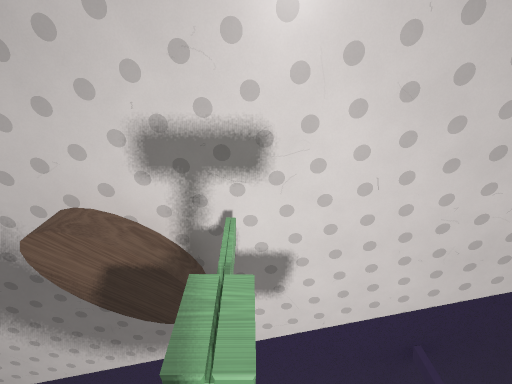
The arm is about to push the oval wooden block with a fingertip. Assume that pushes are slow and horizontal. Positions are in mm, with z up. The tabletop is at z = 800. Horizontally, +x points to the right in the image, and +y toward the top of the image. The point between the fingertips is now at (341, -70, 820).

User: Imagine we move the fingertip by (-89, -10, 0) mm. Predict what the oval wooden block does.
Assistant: It slides, and turns counterclockwise by about 25° (seen from above).

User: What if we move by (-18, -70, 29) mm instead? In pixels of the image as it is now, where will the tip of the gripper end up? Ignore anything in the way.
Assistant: (208, 335)

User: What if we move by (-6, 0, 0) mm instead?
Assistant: (221, 231)

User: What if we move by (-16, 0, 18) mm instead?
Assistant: (201, 251)
